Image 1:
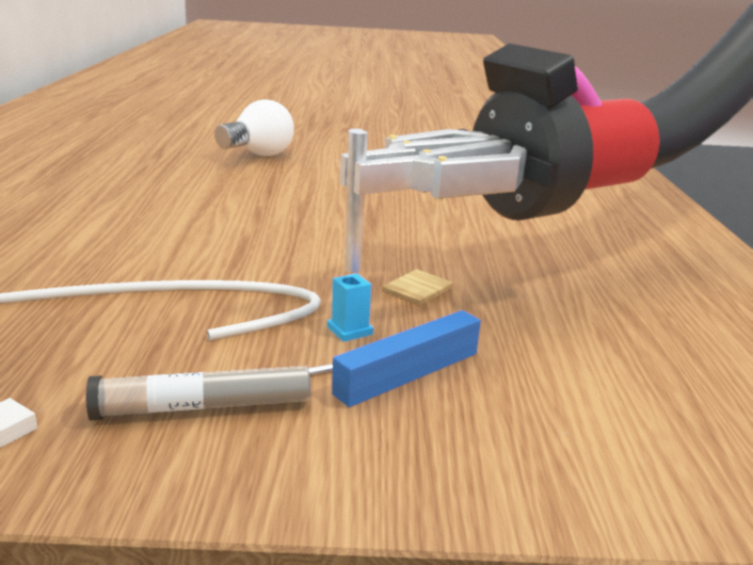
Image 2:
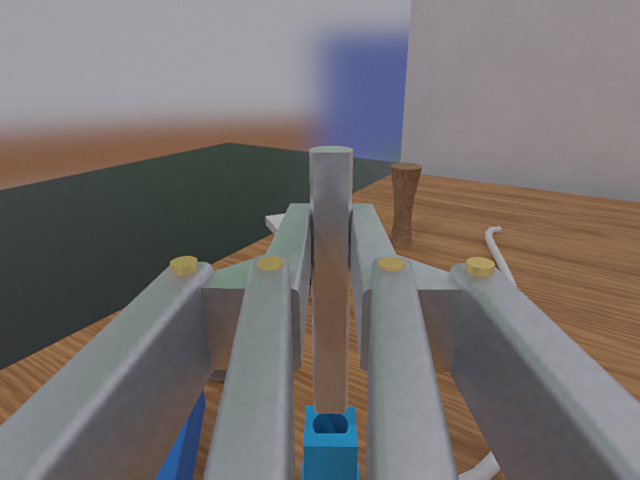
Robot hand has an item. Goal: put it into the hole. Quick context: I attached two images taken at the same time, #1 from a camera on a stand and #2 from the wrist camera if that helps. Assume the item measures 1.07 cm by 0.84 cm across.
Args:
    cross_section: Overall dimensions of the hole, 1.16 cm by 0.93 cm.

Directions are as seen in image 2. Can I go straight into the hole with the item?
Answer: Yes. It's lined up and straight, so guide it straight in.
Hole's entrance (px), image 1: [351, 280]
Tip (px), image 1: [352, 268]
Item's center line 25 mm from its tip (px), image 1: [354, 228]
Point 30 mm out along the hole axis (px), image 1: [353, 233]
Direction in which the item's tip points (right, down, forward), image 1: [-0.05, 0.91, 0.42]
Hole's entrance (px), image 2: [330, 424]
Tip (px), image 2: [330, 406]
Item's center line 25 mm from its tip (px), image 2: [330, 341]
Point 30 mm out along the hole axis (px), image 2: [330, 348]
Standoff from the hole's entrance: 7.8 mm
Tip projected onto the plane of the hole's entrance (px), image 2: [330, 424]
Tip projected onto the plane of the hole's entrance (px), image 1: [352, 280]
